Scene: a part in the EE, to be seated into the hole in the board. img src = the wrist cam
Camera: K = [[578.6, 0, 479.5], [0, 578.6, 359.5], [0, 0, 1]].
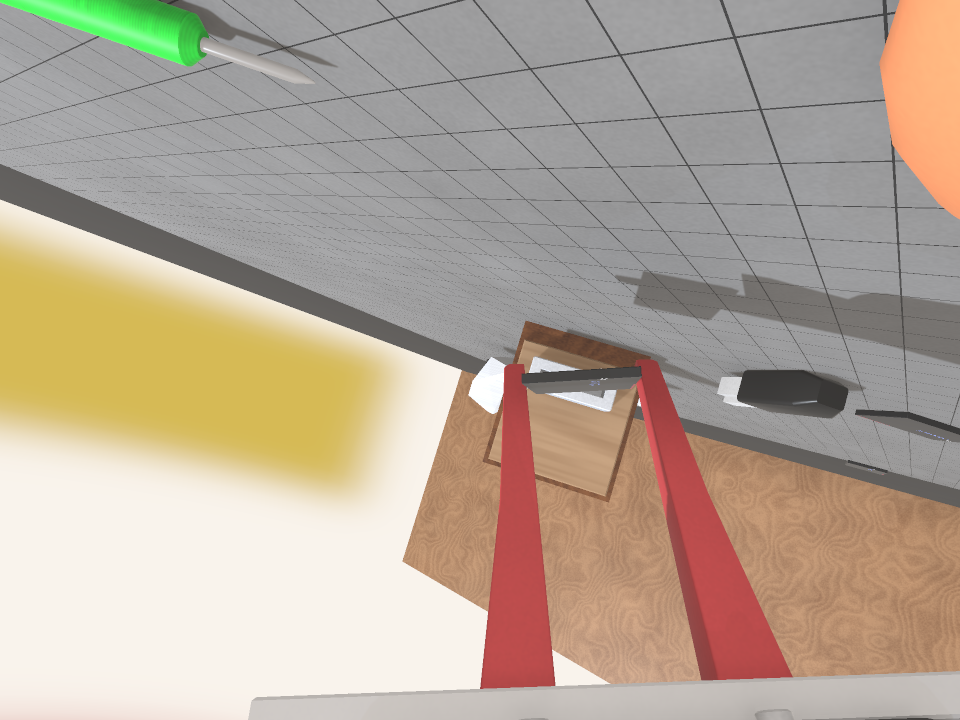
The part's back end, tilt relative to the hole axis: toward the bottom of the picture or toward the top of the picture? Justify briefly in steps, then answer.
Leading end at [583, 387]
30 mm back along its center line: [580, 375]
If it were straight, that would be at [594, 379]
The difference has a component of 4.0 px toward the top of the picture
At about 4.86 px/mm, that's 4.0 / 4.86 = 0.8 mm
Its back end leans asin(0.8 / 30) = 2° that way, so its leading end points toward the bottom of the picture
So: Up

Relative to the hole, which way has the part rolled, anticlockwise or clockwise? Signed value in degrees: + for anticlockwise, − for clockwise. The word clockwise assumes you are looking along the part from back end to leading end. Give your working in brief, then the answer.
Across its leading end, its midline runs from [536, 390] to [631, 384]
Matched to the hole, that would run from [538, 374] to [629, 401]
So it's rolled about 20° anticlockwise
So: 20

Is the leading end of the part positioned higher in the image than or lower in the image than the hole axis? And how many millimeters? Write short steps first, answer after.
Leading end at [583, 387], hole at [572, 383]
Gap along the axis ≈ 75.6 mm
Pushed straight in, it lands at [567, 398]
Its miss has a component of 14.6 px toward the bottom of the picture
Scale that way ≈ 2.59 px/mm
Offset = 14.6 / 2.59 = 5.6 mm
So: 5.6 mm lower

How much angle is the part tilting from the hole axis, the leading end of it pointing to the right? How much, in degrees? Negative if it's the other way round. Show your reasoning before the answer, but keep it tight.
Leading end at [583, 387]
30 mm back along its center line: [580, 375]
If it were straight, that would be at [594, 379]
The difference has a component of 14.0 px to the left
At about 4.94 px/mm, that's 14.0 / 4.94 = 2.8 mm
Its back end leans asin(2.8 / 30) = 5° that way, so its leading end points to the right
So: 5
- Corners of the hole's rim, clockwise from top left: [541, 368], [606, 388], [603, 398], [538, 378]
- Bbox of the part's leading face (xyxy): [536, 380, 631, 394]
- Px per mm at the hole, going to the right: 2.6
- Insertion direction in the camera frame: [0.10, 0.10, 0.99]
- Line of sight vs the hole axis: 5°
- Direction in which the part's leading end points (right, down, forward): [0.19, 0.13, 0.97]
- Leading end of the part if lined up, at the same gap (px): [590, 365]
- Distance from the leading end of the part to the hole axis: 5.9 mm
